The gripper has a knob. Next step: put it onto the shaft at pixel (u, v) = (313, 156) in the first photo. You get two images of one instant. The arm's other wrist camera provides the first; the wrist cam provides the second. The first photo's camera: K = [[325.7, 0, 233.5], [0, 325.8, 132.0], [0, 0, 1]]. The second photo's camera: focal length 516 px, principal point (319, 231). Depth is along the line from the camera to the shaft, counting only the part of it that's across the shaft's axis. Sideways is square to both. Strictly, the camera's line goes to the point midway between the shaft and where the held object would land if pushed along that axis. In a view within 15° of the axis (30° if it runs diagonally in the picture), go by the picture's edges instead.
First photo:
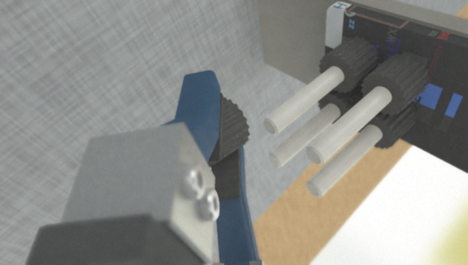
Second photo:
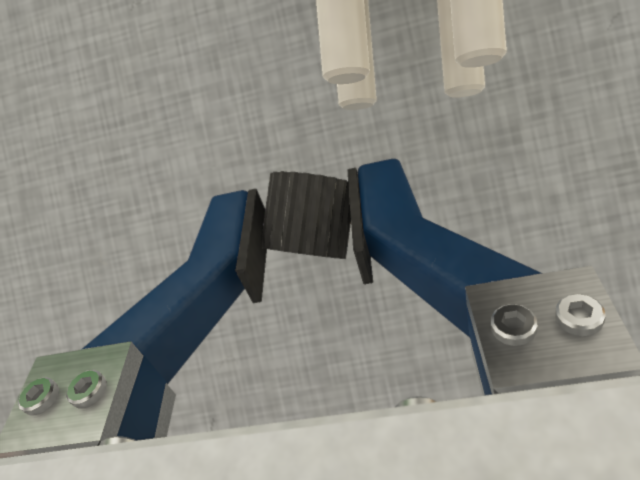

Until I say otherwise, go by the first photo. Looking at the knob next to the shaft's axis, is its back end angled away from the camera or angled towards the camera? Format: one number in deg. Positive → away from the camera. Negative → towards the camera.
-12.3

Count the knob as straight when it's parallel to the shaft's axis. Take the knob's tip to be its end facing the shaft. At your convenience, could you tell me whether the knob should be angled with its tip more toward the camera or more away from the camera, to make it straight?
Toward
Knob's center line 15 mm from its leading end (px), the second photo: (303, 250)
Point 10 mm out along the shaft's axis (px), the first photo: (292, 175)
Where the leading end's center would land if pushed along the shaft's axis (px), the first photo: (258, 100)
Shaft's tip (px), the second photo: (346, 78)
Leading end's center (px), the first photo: (230, 121)

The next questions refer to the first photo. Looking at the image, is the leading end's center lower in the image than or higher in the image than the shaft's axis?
Higher

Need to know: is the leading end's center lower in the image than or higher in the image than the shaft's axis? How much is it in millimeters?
Higher, 27 mm
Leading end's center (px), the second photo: (313, 179)
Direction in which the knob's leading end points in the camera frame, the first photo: [0.71, -0.45, 0.54]
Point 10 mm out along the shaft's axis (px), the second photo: (351, 141)
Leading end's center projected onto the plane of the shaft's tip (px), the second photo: (307, 116)
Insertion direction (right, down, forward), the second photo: [-0.08, -1.00, -0.01]

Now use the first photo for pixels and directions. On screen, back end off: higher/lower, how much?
Higher, 3.0°

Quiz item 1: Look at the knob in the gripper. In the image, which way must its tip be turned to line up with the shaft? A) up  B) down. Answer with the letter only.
A

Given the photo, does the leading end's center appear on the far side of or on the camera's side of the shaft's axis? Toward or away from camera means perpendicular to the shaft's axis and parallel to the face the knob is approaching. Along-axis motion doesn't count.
Far side

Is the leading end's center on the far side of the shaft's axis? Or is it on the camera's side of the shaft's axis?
Far side
